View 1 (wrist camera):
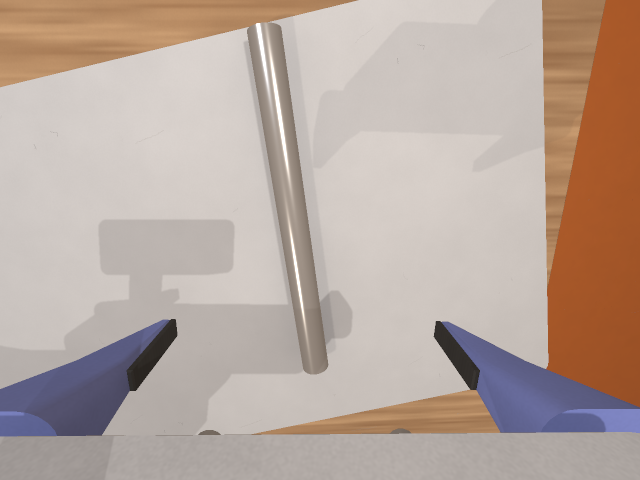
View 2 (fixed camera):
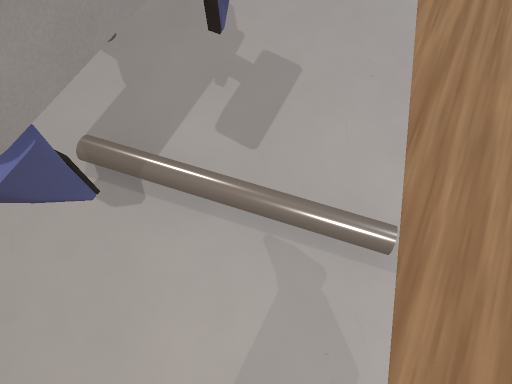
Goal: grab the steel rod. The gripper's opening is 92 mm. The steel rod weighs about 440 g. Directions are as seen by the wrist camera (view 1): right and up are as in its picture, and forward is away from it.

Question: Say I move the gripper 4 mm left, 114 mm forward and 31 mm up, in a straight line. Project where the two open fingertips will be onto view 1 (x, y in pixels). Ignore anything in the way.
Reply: (246, 239) and (370, 241)

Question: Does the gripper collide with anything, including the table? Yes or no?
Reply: Yes

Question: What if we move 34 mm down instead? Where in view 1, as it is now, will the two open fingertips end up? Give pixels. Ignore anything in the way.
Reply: (177, 424) and (434, 422)

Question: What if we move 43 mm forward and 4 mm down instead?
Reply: (218, 308) and (401, 310)

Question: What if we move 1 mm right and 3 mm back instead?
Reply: (177, 329) and (441, 330)

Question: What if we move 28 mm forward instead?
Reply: (207, 308) and (410, 310)

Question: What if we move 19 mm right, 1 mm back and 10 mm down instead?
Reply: (231, 358) and (489, 358)

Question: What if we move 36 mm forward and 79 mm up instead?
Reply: (213, 136) and (405, 142)

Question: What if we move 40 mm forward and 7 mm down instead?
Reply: (216, 317) and (403, 318)
